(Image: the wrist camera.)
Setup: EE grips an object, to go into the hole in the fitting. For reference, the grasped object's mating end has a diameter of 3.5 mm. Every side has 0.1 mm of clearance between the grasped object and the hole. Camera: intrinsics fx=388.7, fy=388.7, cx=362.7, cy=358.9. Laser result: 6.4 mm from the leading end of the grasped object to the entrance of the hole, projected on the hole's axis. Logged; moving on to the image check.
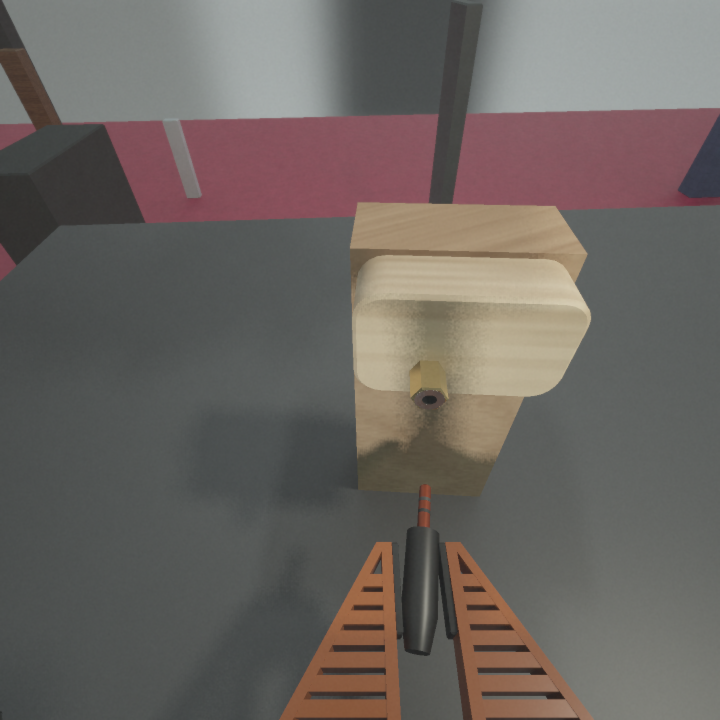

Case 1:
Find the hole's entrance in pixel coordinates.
(429, 399)

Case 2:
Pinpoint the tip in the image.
(425, 486)

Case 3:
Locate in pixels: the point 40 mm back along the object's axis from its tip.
(417, 648)

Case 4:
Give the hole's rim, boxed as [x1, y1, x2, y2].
[422, 395, 436, 404]

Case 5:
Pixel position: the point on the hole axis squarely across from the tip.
(431, 420)

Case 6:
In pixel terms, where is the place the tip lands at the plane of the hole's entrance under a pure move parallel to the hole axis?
(424, 466)

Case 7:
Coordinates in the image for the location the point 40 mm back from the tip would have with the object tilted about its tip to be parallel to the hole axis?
(434, 650)

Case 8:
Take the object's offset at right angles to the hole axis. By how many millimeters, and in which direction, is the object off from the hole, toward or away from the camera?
32.8 mm away from the camera

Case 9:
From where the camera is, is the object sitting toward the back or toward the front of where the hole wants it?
back

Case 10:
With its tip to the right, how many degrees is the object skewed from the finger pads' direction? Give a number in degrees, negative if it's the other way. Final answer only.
9.0

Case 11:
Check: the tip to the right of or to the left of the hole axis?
Left

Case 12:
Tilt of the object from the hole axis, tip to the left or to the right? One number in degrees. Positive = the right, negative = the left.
5.4

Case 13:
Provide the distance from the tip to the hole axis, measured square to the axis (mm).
32.9 mm
